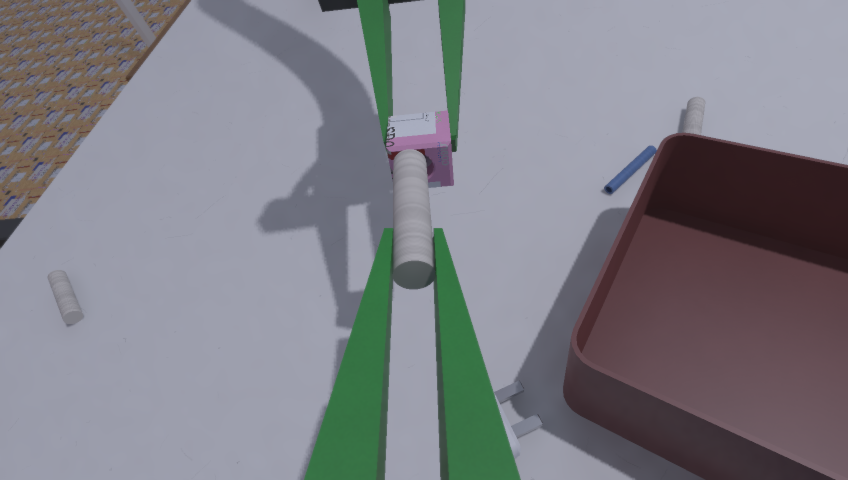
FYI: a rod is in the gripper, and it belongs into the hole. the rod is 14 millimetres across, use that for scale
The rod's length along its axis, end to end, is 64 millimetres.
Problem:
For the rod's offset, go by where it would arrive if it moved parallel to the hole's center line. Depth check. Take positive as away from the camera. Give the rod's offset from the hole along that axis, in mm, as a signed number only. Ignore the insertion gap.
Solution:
-10.2
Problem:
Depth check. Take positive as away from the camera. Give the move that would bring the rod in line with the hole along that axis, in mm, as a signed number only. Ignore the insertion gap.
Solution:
+10.2
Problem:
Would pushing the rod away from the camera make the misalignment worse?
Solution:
No
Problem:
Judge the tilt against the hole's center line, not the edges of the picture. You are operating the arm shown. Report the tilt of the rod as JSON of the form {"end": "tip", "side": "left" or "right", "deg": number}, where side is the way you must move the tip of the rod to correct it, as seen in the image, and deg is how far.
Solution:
{"end": "tip", "side": "right", "deg": 2}
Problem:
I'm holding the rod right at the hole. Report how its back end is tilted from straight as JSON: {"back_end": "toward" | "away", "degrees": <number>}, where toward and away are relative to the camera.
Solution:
{"back_end": "toward", "degrees": 2}
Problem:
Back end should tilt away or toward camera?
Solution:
away
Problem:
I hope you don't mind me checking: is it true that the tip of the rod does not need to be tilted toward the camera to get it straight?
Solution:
No
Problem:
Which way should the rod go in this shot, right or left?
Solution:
It should go right.
